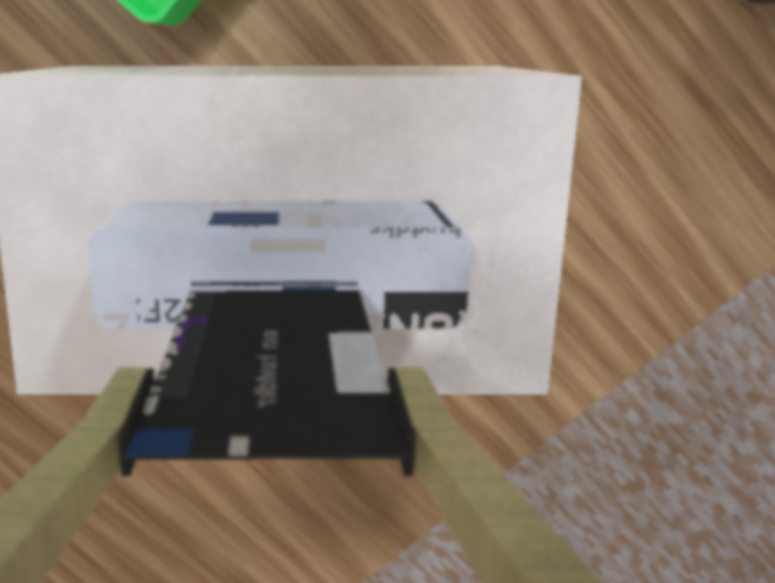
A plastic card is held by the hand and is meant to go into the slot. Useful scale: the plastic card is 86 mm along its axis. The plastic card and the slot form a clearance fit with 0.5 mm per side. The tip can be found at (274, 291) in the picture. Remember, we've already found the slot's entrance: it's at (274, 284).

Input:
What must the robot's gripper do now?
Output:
It's lined up and straight, so slide it straight in.
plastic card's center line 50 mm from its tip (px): (271, 366)
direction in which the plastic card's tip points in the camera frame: [-0.01, -0.25, 0.97]
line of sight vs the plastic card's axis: 22 degrees
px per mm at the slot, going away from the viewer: 2.9
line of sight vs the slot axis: 21 degrees
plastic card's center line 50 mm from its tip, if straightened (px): (269, 367)
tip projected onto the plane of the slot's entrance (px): (275, 283)
